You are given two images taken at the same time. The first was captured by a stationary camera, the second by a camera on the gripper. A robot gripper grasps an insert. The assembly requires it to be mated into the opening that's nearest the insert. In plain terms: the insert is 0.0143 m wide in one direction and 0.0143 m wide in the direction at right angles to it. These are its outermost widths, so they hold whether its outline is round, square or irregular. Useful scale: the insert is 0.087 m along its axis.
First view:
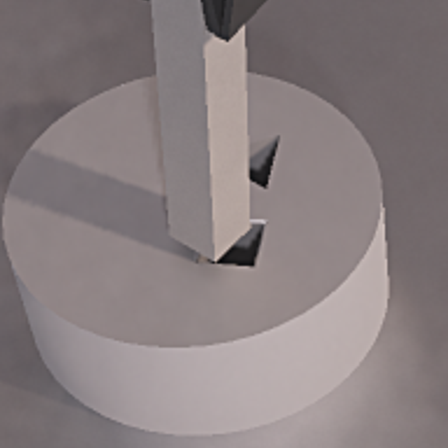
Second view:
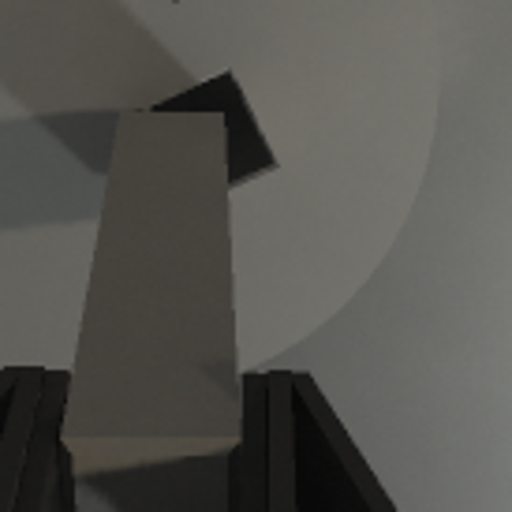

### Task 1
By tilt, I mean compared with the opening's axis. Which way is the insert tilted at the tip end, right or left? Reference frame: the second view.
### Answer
Left

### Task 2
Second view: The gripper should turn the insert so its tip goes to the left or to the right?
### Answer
So the tip goes to the right.

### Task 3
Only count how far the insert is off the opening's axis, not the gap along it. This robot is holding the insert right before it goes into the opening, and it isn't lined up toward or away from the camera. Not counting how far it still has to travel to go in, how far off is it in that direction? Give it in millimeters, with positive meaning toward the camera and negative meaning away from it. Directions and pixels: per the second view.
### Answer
-3.2 mm

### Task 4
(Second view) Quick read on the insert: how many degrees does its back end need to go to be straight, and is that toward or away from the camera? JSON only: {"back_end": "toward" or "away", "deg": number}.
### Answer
{"back_end": "away", "deg": 3}

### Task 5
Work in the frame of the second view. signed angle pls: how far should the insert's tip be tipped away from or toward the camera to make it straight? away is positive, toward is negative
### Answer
-3°

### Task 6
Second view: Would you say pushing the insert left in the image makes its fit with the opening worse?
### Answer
Yes

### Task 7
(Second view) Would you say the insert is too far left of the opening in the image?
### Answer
Yes

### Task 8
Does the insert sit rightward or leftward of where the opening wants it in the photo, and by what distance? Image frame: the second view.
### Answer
Leftward, 3.6 mm

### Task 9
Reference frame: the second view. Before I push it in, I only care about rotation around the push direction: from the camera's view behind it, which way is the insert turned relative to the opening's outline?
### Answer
Clockwise
